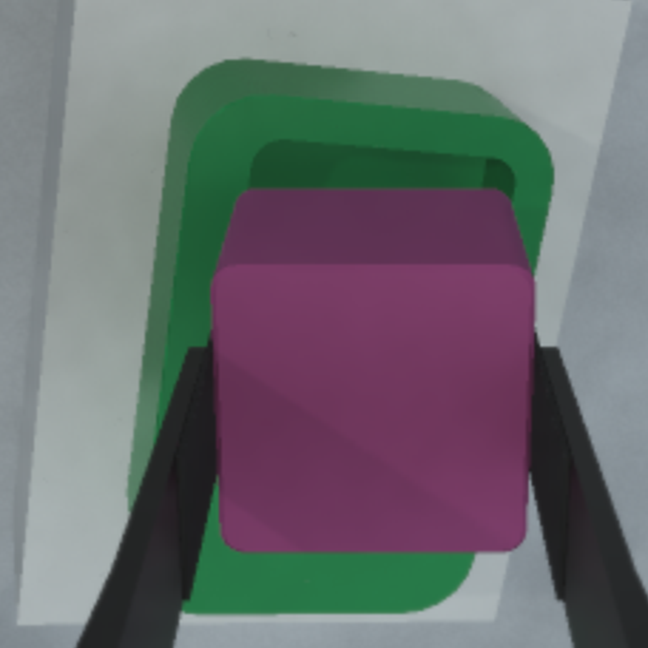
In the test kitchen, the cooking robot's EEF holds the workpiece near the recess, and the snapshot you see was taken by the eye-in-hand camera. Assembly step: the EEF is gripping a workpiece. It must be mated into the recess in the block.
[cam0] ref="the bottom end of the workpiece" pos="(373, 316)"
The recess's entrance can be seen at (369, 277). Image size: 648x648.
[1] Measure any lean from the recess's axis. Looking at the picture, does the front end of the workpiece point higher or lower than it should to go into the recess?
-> lower
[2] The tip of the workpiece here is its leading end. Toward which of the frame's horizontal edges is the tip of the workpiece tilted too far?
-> Toward the bottom edge
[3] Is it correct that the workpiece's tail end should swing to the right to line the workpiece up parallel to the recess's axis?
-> Yes
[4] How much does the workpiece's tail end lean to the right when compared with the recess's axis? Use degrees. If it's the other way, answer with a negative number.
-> -14
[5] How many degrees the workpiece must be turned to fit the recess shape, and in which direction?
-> 9° clockwise
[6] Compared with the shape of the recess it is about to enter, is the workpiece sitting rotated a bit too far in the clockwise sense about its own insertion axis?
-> No
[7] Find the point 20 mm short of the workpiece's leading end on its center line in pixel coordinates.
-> (373, 374)
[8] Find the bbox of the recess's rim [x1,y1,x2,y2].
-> [219, 136, 520, 403]
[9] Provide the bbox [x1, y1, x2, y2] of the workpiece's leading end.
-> [238, 191, 507, 435]
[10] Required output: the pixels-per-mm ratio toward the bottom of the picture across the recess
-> 6.1
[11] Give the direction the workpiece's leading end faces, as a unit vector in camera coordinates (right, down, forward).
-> [0.00, -0.33, 0.94]
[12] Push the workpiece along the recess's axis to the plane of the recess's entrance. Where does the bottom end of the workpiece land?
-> (347, 273)
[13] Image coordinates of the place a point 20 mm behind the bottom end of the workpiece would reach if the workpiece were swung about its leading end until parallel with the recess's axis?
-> (411, 379)
